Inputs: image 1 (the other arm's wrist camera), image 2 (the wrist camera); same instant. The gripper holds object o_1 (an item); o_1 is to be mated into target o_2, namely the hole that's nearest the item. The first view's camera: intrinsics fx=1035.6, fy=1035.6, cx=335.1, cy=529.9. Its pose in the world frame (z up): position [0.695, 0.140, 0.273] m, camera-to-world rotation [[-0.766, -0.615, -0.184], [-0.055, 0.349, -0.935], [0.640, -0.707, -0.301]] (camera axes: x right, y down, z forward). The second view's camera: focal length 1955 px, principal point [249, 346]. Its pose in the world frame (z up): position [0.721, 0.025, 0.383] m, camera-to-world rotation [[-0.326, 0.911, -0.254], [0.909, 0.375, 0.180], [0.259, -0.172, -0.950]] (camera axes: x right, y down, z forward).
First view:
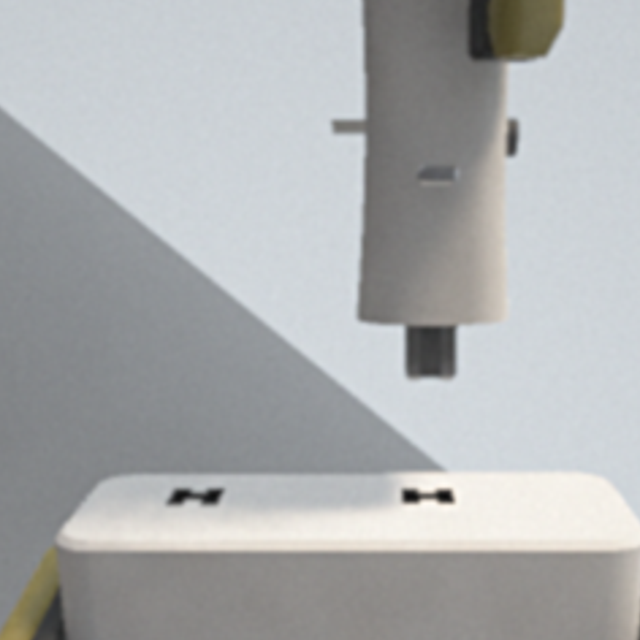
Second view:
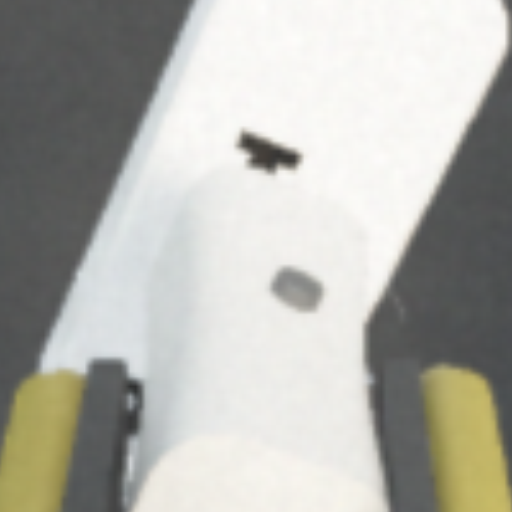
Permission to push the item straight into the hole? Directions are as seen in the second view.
Yes. It's lined up and straight, so push it straight in.
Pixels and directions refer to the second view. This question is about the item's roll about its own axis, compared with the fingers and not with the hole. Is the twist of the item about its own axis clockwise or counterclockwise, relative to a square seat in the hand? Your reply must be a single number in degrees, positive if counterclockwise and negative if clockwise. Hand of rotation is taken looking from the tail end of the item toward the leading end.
-24.0
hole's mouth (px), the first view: [427, 495]
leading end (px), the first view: [429, 376]
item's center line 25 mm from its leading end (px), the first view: [434, 76]
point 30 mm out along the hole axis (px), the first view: [433, 159]
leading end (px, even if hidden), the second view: [257, 236]
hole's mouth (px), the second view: [260, 170]
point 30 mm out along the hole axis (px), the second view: [255, 365]
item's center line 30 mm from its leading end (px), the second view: [250, 466]
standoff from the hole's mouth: 11.5 mm
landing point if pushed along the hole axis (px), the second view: [259, 170]
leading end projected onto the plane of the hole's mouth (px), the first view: [427, 495]
